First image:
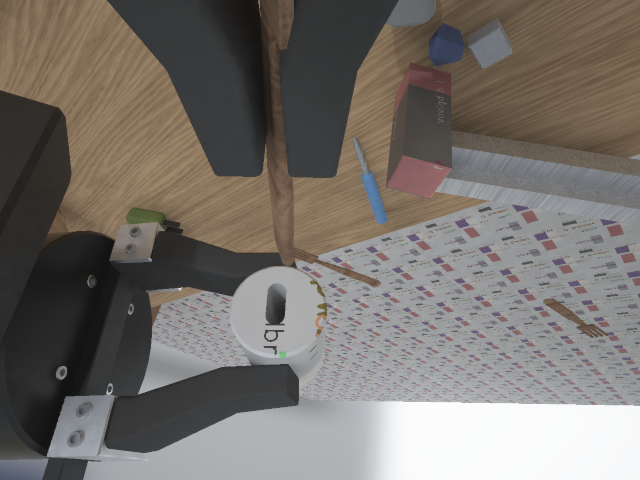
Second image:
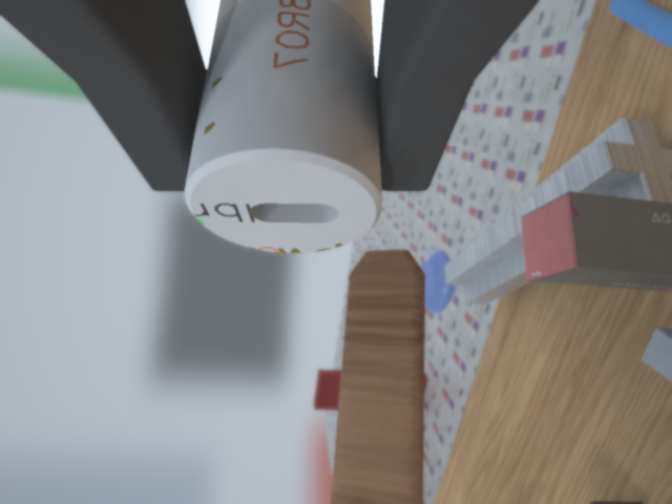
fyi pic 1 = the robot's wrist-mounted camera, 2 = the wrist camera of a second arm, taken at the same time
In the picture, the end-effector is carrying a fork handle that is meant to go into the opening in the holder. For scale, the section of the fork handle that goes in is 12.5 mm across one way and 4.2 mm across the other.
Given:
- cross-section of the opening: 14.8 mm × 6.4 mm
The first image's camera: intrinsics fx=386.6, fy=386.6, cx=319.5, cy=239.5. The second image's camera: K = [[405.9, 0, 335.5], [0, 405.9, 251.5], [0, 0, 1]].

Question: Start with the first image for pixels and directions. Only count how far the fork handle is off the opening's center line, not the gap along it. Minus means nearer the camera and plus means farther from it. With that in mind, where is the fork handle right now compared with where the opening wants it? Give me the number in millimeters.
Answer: +14.8 mm
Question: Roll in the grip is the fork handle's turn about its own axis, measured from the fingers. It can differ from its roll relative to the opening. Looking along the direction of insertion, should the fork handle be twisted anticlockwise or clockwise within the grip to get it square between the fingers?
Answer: clockwise
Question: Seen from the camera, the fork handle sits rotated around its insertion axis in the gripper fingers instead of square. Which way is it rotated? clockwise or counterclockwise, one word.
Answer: counterclockwise
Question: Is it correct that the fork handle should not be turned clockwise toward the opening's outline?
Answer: No
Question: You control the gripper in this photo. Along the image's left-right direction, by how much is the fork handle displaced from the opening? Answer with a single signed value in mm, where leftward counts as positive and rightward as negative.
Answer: -5.6 mm
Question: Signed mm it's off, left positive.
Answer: -5.6 mm
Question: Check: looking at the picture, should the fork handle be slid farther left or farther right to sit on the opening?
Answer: Farther left
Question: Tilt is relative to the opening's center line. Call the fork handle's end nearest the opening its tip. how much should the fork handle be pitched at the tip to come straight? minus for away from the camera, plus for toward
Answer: +5°
